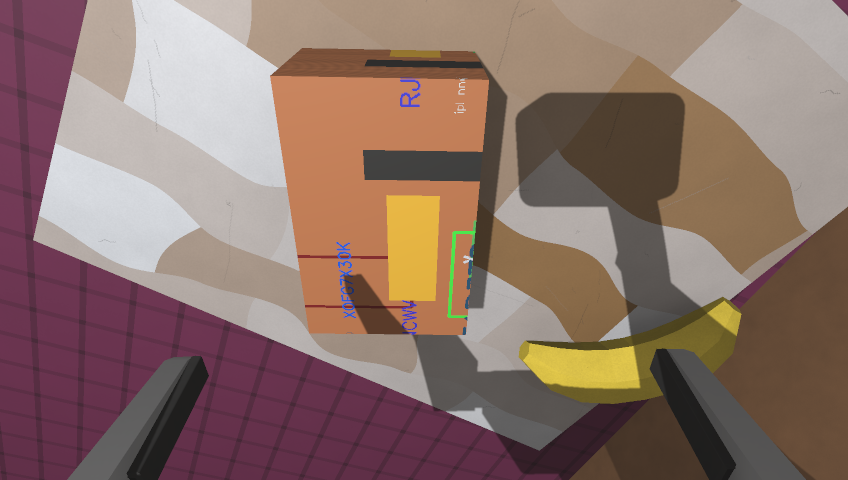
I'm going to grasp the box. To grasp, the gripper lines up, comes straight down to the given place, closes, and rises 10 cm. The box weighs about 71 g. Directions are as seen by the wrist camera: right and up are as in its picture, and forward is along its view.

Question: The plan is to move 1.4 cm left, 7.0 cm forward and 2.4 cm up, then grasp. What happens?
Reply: The fingers miss it, and close on air.

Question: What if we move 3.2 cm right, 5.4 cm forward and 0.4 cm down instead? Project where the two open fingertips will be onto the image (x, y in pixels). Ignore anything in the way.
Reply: (391, 331) and (671, 326)

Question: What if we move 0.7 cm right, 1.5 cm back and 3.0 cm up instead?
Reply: (208, 206) and (740, 197)

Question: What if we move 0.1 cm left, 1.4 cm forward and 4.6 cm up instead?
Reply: (232, 144) and (618, 137)

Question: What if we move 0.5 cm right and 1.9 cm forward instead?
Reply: (267, 342) and (634, 337)
